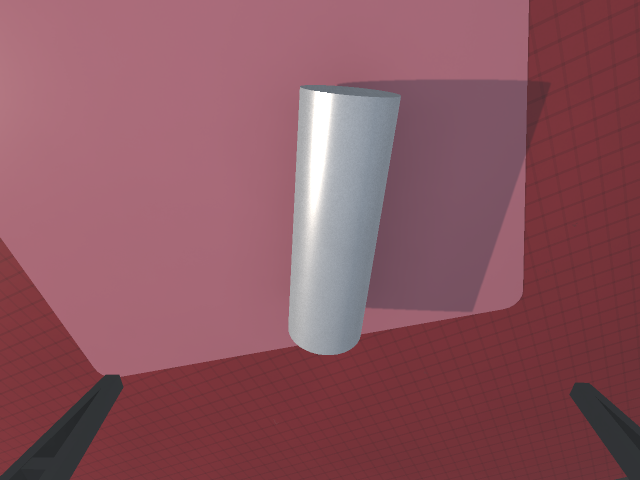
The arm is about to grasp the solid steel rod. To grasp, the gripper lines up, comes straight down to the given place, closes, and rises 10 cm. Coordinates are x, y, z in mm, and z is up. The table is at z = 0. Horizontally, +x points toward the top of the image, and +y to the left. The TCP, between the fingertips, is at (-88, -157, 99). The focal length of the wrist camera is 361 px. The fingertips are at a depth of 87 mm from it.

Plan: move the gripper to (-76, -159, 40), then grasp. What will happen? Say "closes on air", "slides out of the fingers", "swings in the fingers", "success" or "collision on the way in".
closes on air

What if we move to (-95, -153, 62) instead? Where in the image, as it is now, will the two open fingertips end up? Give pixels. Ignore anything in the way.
(169, 309) and (489, 314)

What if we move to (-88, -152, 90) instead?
(119, 353) and (532, 360)

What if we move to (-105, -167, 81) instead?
(198, 374) and (554, 380)

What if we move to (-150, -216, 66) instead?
(347, 426) and (619, 430)
